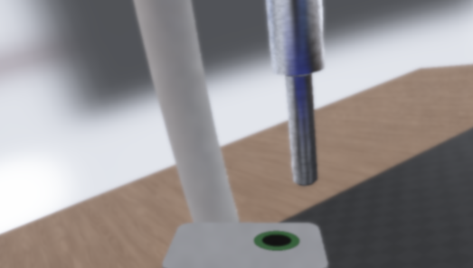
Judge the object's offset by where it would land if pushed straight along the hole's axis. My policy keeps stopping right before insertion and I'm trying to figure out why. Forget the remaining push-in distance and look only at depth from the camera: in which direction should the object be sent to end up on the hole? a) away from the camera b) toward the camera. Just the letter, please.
b
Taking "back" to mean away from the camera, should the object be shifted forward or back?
forward
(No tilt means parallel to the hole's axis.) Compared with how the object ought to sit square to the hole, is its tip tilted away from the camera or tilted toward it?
Away from the camera
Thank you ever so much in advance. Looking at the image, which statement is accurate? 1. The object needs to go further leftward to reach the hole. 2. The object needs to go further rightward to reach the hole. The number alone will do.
1
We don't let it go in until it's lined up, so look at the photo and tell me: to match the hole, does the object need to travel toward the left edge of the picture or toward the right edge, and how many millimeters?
Toward the left edge, 4.4 mm
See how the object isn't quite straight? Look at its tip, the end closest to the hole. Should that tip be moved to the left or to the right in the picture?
Left
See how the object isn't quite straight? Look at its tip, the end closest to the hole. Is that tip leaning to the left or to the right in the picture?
Right
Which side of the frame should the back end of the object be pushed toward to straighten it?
Right
